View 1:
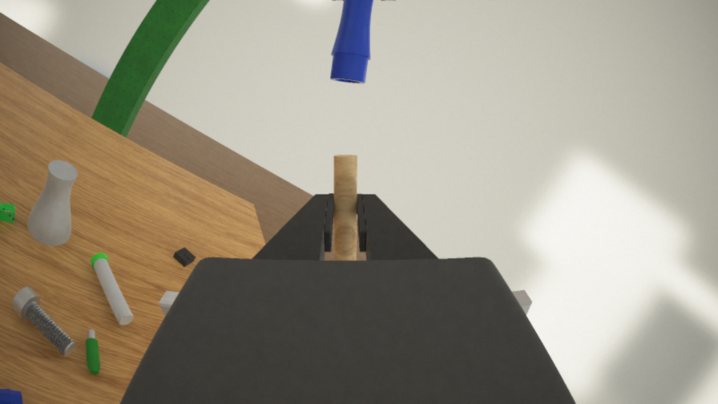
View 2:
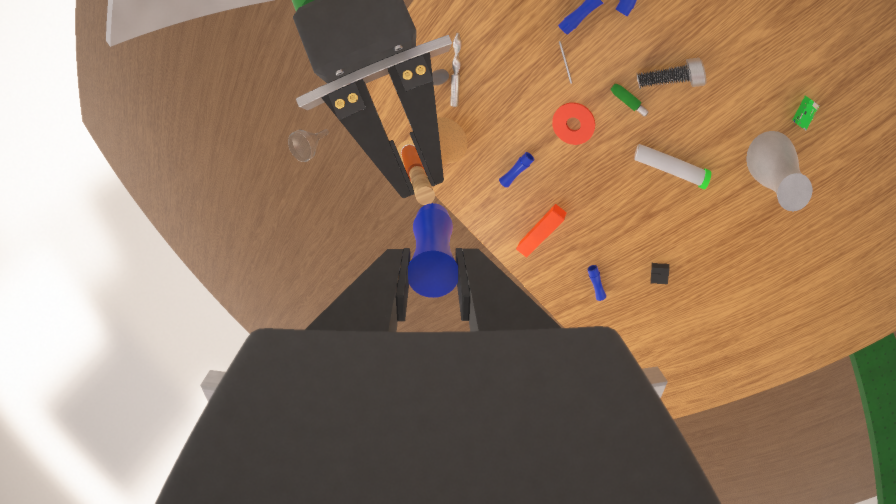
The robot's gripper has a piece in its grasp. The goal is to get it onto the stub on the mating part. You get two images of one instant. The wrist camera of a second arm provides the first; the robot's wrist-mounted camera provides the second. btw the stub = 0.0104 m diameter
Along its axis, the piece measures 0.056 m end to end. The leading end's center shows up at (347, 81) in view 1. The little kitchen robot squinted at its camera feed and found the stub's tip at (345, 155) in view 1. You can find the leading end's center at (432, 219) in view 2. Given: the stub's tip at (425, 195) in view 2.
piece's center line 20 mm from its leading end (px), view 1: (353, 37)
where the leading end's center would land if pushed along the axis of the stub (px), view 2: (425, 198)
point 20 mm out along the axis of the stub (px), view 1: (345, 110)
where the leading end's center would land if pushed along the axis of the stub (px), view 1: (346, 155)
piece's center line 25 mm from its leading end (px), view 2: (432, 239)
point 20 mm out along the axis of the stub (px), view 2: (429, 207)
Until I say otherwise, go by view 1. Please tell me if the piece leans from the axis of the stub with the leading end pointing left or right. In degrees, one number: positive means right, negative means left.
-6
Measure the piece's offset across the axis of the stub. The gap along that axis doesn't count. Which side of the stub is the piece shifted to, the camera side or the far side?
The far side, 1.6 mm.
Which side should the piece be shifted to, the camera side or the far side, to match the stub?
The camera side, 1.6 mm.
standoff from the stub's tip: 33.0 mm
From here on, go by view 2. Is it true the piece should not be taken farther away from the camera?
Yes
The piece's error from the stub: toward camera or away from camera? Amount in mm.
Away from camera, 1.6 mm.
